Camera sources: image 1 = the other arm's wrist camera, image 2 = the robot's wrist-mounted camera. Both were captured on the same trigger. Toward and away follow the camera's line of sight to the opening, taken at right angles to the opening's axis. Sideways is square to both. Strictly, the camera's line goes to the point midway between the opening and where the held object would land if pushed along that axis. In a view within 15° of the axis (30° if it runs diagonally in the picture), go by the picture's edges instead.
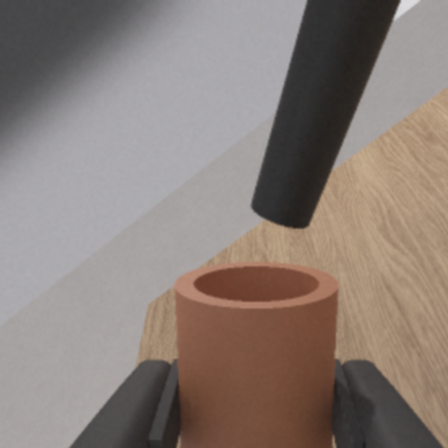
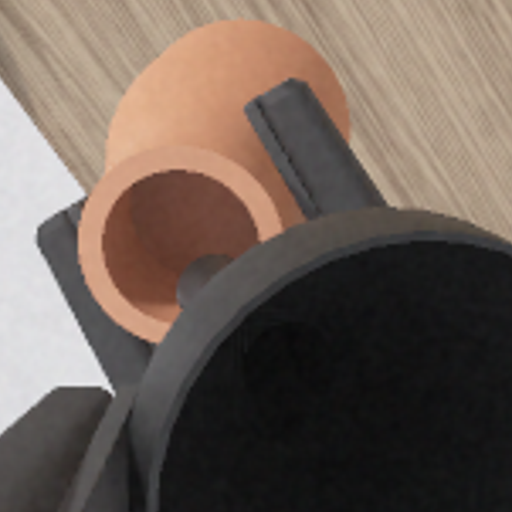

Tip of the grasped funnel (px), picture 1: (280, 214)
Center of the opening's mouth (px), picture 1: (256, 282)
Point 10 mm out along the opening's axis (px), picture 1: (256, 223)
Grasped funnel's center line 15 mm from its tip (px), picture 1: (312, 118)
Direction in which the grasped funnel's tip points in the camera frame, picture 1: [-0.30, 0.79, 0.53]
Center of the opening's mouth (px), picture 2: (181, 248)
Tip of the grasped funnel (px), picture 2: (214, 291)
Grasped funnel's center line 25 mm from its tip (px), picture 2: (266, 345)
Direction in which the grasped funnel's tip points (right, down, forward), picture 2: [-0.34, -0.32, 0.88]
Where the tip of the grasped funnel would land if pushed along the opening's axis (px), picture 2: (224, 266)
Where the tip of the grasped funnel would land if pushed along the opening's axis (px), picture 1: (279, 291)

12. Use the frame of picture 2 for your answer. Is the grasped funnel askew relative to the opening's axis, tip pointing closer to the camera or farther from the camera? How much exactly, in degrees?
9° farther

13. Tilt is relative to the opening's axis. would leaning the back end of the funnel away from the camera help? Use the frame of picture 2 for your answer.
yes

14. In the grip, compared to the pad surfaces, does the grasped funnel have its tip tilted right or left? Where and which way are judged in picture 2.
Left

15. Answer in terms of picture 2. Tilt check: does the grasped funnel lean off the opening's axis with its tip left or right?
Left

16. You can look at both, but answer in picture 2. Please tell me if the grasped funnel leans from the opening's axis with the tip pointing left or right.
Left
